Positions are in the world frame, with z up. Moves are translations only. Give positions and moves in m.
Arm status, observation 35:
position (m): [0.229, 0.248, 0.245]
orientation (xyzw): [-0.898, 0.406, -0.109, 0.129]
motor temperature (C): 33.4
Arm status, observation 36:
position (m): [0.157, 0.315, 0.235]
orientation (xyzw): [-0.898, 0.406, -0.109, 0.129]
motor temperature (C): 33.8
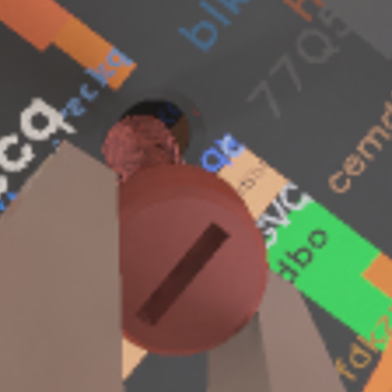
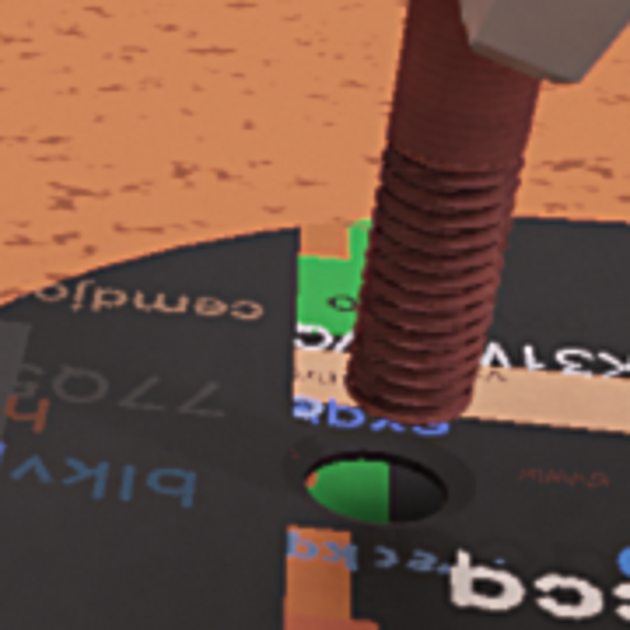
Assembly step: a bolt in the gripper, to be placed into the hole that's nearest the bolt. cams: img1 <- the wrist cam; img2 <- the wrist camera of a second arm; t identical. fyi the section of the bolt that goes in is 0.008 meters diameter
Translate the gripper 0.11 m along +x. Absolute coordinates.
[0.267, 0.315, 0.235]
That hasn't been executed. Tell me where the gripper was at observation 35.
[0.229, 0.248, 0.245]
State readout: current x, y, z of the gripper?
[0.157, 0.315, 0.235]
